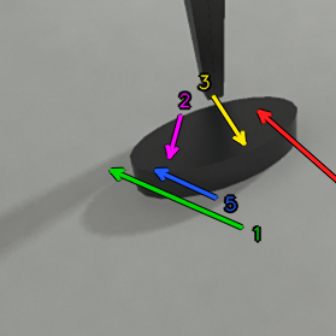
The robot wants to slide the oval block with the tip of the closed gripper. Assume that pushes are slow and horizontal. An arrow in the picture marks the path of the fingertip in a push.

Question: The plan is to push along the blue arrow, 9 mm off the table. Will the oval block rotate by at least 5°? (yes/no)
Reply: yes

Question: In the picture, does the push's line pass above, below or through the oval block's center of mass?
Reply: Below it

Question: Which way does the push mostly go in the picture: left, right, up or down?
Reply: left

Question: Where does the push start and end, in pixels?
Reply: From (215, 197) to (156, 170)
